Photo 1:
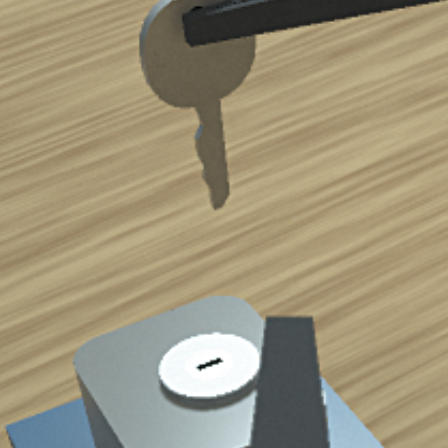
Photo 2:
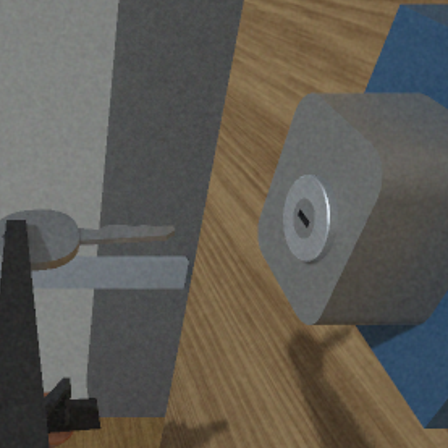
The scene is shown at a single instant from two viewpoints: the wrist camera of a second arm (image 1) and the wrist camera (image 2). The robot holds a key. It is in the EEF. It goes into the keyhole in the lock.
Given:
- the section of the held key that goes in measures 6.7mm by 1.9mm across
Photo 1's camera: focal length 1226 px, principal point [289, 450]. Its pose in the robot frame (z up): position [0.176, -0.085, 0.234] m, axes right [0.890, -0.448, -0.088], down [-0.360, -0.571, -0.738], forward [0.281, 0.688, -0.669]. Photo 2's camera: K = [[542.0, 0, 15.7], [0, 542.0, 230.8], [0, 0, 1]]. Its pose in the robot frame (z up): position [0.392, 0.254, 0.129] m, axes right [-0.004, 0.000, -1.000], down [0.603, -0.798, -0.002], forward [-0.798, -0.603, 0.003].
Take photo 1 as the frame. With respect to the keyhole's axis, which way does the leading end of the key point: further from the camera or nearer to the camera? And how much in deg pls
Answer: 4° further
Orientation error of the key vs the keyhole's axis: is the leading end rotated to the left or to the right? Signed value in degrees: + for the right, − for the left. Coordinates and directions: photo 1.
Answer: -1
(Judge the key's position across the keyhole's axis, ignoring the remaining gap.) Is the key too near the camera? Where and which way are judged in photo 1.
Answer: No
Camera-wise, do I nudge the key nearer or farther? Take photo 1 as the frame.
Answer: nearer
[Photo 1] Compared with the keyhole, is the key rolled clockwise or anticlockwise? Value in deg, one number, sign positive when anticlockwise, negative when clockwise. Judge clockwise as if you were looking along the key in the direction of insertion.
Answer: 0
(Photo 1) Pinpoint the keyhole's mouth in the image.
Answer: [209, 364]
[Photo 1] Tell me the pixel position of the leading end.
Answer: [216, 206]
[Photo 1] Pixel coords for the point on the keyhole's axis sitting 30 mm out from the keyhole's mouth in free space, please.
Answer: [193, 267]
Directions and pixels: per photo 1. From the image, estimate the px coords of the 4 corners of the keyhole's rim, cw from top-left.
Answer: [194, 366], [220, 357], [224, 361], [198, 371]
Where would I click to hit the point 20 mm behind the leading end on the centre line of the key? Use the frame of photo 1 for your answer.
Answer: [208, 133]
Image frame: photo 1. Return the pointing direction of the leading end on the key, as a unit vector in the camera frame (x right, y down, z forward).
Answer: [0.05, 0.69, 0.72]
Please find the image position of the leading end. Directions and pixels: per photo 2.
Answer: [173, 230]
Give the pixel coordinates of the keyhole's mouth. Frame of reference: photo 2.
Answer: [303, 218]
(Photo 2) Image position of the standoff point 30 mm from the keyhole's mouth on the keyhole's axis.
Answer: [207, 218]
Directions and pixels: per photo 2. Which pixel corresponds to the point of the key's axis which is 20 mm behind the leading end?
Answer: [106, 234]
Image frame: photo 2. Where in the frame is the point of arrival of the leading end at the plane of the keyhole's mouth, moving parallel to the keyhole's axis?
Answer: [318, 230]
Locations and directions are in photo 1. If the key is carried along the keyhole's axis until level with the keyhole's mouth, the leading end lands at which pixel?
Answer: [237, 348]
